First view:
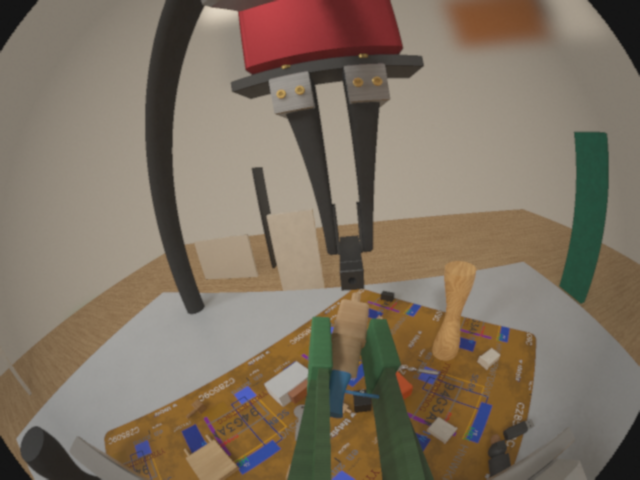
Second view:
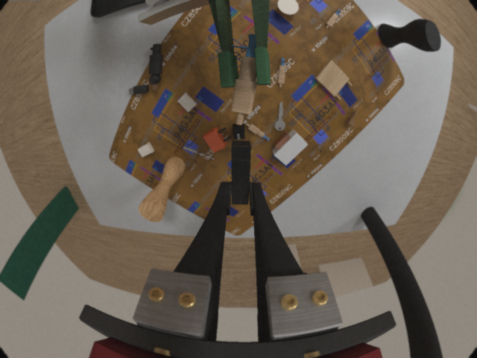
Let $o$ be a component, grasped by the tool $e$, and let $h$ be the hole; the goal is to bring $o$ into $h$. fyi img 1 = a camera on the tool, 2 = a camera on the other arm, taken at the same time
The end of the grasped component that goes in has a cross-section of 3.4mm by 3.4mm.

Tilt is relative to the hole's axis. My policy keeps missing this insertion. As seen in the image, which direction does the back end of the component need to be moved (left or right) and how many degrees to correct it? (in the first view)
Right, 8.6 degrees
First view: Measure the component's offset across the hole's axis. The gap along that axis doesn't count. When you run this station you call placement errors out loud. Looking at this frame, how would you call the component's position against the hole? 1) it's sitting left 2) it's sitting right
2
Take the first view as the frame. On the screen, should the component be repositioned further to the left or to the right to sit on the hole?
It should be repositioned further to the left.
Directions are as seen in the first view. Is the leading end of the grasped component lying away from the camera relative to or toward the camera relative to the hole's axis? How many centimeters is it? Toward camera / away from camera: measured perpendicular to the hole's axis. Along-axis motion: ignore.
toward, 0.02 cm
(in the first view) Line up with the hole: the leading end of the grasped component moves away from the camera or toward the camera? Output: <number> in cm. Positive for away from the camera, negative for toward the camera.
0.02
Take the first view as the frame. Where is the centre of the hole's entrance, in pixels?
x=352, y=280
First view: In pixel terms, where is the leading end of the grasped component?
x=356, y=295
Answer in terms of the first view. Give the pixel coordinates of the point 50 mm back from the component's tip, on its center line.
x=332, y=408
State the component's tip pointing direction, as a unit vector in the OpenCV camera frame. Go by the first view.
[0.26, -0.43, 0.87]
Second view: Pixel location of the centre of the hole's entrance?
x=241, y=143
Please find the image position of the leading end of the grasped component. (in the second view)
x=239, y=124
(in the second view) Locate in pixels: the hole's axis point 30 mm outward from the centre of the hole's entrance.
x=242, y=91
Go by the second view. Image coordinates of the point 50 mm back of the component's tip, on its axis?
x=254, y=38
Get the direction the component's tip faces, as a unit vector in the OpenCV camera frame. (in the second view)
[-0.16, 0.86, 0.48]
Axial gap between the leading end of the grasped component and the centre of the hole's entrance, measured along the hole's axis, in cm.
1.14 cm
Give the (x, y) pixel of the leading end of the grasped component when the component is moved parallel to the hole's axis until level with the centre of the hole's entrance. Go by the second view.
x=238, y=143
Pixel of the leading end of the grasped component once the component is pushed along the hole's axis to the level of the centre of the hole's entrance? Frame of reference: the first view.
x=355, y=280
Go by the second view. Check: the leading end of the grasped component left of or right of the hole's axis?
left
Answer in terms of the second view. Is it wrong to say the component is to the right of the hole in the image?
Yes
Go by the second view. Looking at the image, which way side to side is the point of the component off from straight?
Left
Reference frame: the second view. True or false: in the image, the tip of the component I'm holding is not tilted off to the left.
False
